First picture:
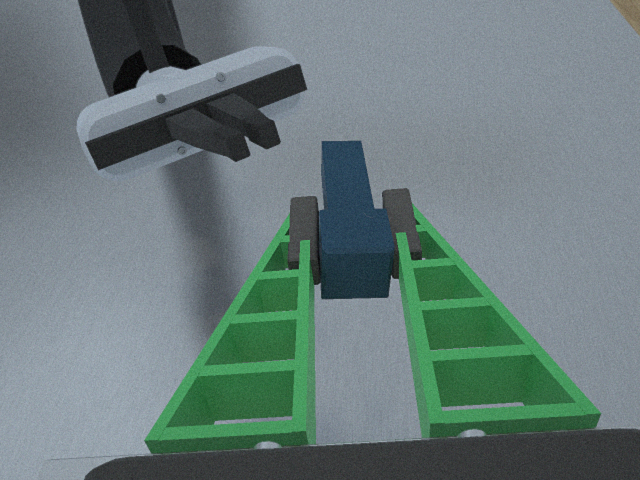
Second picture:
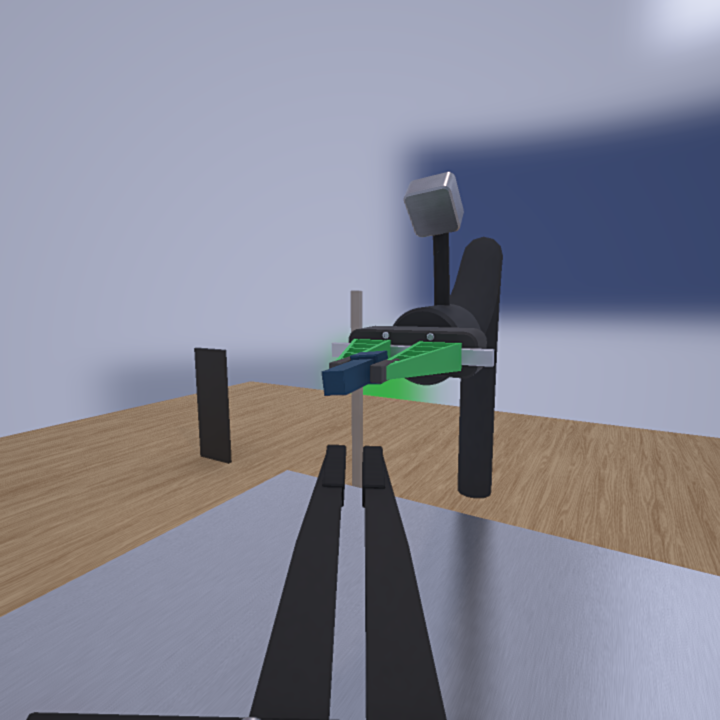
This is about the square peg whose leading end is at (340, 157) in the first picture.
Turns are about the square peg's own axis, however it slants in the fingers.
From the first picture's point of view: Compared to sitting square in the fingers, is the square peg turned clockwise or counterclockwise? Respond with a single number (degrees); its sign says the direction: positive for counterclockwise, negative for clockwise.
-6
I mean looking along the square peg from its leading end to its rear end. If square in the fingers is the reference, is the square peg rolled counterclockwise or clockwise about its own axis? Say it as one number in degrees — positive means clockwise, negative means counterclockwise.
-6
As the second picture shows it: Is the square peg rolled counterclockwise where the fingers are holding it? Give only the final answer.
yes
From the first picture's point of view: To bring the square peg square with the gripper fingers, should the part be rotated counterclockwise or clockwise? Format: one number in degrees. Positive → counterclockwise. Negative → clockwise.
6
